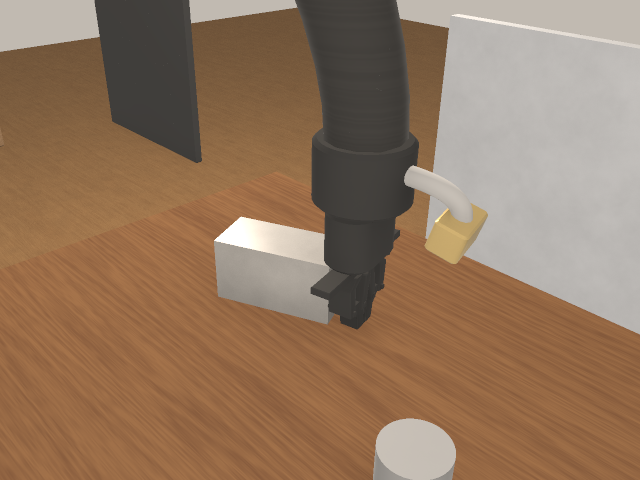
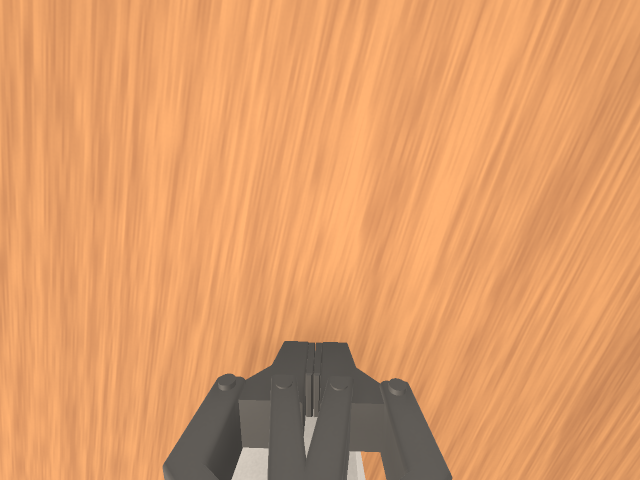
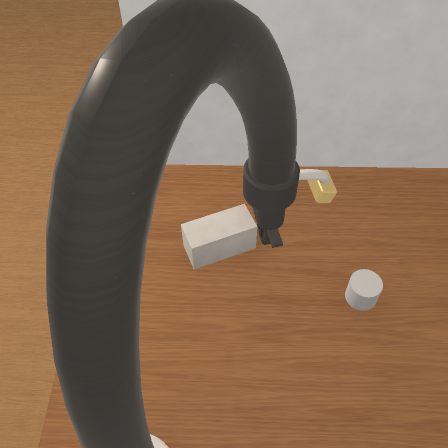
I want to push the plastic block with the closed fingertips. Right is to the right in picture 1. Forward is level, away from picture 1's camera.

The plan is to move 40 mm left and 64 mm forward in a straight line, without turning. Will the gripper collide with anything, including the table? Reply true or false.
true
